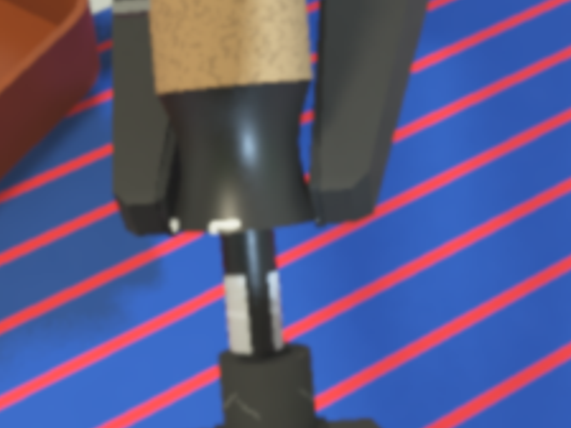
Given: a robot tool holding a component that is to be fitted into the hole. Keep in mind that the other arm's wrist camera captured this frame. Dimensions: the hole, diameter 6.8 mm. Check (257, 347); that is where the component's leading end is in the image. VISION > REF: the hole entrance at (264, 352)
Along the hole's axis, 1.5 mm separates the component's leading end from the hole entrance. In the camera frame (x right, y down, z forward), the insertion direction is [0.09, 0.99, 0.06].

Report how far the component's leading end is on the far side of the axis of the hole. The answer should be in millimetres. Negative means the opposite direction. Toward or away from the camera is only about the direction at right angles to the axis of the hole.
-3
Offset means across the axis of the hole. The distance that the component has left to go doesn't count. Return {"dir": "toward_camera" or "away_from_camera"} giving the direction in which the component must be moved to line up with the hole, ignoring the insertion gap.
{"dir": "away_from_camera"}
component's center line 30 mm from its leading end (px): (234, 95)
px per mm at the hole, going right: 8.2
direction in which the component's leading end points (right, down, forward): [0.09, 0.99, 0.06]
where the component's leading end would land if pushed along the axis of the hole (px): (258, 359)
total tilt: 0 degrees
